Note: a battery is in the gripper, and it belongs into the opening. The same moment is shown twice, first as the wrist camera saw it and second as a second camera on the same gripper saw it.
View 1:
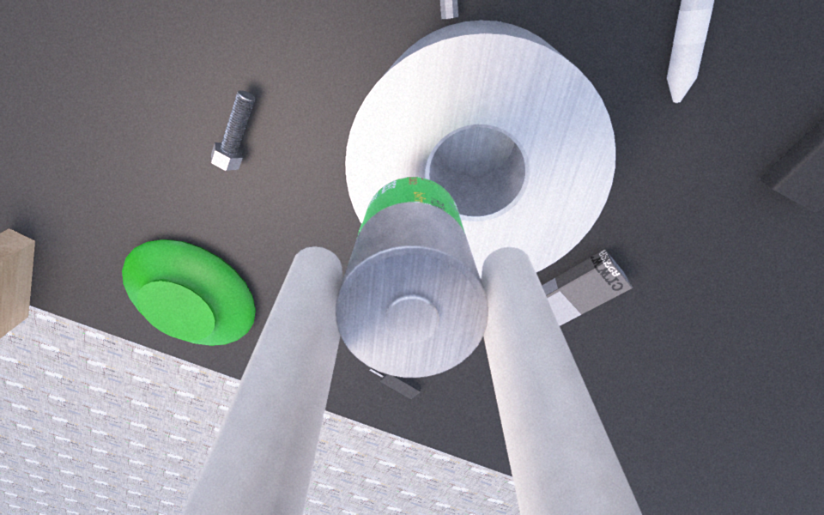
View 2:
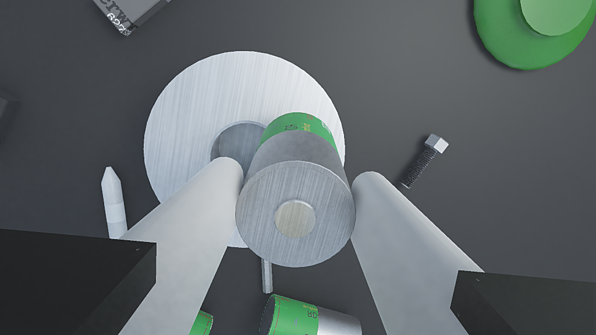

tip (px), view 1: (412, 223)
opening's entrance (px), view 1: (476, 176)
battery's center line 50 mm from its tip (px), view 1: (412, 292)
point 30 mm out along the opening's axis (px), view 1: (478, 214)
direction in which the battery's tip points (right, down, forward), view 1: [0.00, -0.41, 0.91]
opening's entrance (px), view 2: (246, 159)
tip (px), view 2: (297, 149)
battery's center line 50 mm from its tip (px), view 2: (296, 200)
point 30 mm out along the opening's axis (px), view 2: (244, 172)
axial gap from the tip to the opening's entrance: 20 mm
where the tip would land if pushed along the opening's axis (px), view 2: (292, 143)
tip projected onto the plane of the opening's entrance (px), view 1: (417, 198)
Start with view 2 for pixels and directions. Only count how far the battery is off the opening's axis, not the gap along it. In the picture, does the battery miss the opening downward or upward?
It misses upward in the picture.
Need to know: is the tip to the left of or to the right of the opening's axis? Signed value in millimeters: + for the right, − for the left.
23
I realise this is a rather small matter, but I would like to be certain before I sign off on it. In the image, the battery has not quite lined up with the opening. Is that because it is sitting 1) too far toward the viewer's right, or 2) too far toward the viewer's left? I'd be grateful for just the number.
1
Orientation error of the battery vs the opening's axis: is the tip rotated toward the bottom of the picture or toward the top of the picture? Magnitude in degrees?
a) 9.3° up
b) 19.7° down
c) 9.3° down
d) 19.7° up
a
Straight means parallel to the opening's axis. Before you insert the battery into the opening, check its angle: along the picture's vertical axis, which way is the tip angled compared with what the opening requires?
Up
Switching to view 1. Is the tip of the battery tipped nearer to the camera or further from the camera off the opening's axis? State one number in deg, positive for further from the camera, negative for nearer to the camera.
10.3
